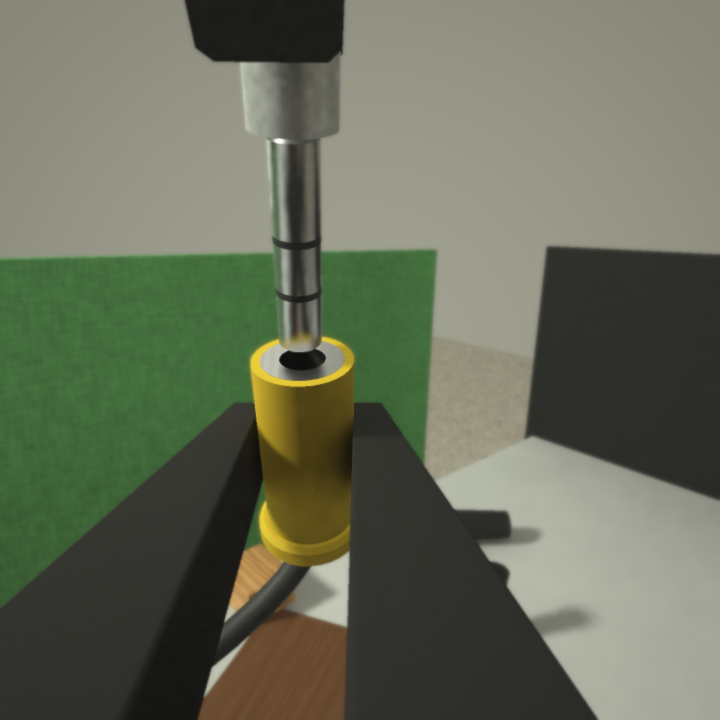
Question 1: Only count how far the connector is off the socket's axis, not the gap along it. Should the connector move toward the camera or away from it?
toward
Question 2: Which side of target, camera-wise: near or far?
Far.
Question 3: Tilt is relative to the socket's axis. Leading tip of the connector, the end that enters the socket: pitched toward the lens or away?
Away
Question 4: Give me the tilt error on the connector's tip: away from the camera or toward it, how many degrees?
Away from the camera, 6.5°
